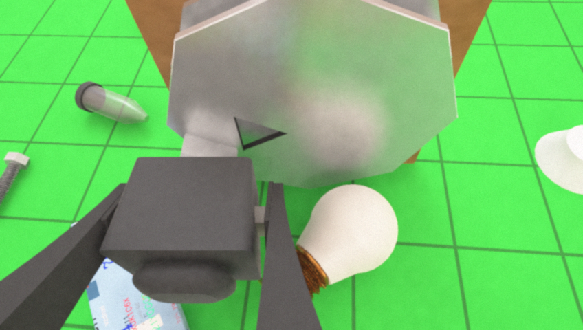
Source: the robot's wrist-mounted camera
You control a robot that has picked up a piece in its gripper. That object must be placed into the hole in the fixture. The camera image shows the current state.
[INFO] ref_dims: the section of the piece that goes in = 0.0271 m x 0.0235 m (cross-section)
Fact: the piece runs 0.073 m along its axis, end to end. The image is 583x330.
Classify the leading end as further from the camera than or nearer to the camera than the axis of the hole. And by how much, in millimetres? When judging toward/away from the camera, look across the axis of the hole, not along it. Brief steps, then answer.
Leading end at [207, 148], hole at [255, 134]
Gap along the axis ≈ 0.2 mm
Pushed straight in, it lands at [207, 148]
Its miss has a component of 19.4 px further from the camera
Scale that way ≈ 1.15 px/mm
Offset = 19.4 / 1.15 = 16.9 mm
=> further, 16.9 mm
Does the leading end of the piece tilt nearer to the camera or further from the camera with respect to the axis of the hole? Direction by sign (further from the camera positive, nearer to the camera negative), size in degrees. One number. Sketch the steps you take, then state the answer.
If it were straight, the piece would be seen about 57° from end-on
It's seen about 57° from end-on
Its tail end leans 57 - 57 = 0°
=> 0
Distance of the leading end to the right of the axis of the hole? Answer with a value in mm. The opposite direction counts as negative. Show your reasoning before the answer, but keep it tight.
Leading end at [207, 148], hole at [255, 134]
Gap along the axis ≈ 0.2 mm
Pushed straight in, it lands at [207, 148]
Its miss has a component of 45.7 px to the left
Scale that way ≈ 2.04 px/mm
Offset = 45.7 / 2.04 = 22.4 mm
=> -22.4
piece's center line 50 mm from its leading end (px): [192, 242]
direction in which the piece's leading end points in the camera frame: [0.00, -0.85, 0.52]
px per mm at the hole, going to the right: 2.1
